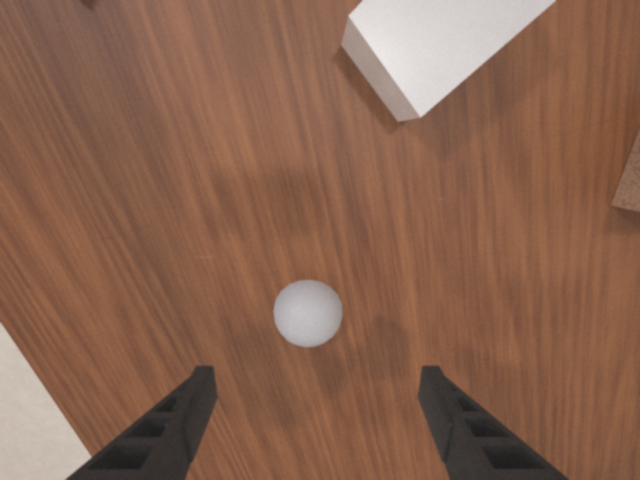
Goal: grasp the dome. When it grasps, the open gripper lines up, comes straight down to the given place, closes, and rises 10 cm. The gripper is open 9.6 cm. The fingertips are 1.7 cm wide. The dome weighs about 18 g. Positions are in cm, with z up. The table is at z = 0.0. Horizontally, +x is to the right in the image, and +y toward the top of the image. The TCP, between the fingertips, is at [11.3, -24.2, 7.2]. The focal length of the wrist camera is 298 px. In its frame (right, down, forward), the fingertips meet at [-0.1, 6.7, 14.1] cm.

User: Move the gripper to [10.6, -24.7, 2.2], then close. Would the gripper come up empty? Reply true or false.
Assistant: true

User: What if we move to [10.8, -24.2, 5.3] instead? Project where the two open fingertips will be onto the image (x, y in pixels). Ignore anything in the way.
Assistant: [218, 354] and [398, 354]
